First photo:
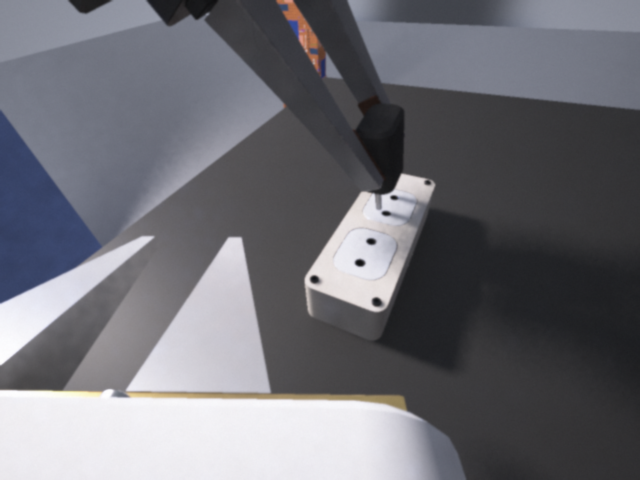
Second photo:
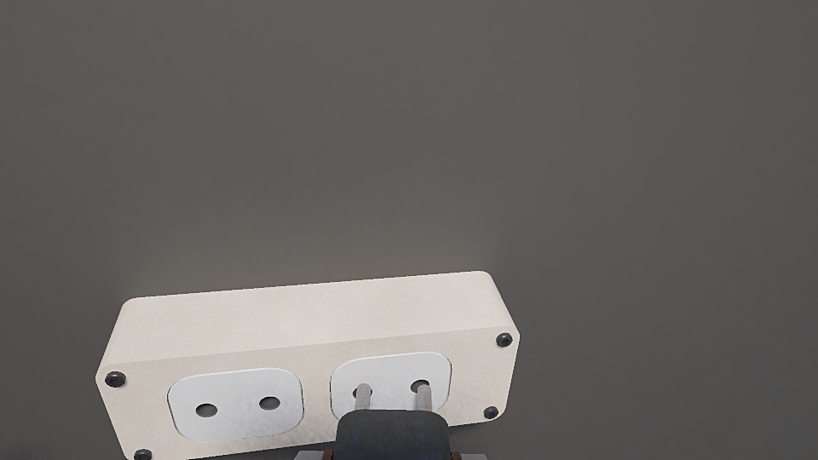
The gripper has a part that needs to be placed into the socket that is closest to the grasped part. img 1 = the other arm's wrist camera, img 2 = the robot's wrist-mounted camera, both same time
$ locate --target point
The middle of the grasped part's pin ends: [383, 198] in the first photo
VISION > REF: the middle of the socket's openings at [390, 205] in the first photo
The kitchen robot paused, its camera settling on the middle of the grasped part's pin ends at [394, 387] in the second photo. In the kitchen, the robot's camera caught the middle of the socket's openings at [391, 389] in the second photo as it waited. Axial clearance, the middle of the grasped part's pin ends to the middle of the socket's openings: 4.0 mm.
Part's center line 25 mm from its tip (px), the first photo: [382, 169]
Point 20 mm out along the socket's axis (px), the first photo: [394, 180]
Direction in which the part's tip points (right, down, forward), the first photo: [0.19, 0.62, 0.77]
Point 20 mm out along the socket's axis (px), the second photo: [401, 442]
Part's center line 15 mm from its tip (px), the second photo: [393, 425]
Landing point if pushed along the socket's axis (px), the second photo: [392, 378]
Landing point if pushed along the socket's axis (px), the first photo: [382, 203]

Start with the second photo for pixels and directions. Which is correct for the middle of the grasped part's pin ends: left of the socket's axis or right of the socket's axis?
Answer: Right

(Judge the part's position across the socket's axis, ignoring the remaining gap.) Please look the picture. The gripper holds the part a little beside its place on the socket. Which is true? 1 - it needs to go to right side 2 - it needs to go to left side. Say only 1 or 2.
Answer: 2

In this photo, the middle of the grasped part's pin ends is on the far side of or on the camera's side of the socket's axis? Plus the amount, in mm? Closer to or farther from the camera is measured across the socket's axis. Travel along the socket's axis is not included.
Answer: 5.3 mm to the camera's side

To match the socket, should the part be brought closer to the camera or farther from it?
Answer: Farther

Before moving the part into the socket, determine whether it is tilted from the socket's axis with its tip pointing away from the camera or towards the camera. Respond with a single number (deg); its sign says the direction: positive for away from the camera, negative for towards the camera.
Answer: 6

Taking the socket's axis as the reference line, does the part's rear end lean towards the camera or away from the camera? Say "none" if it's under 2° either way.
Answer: Towards

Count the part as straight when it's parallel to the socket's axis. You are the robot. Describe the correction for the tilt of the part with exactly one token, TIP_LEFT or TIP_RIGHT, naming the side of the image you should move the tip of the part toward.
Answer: TIP_LEFT

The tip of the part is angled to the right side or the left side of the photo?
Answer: It is angled to the right side.
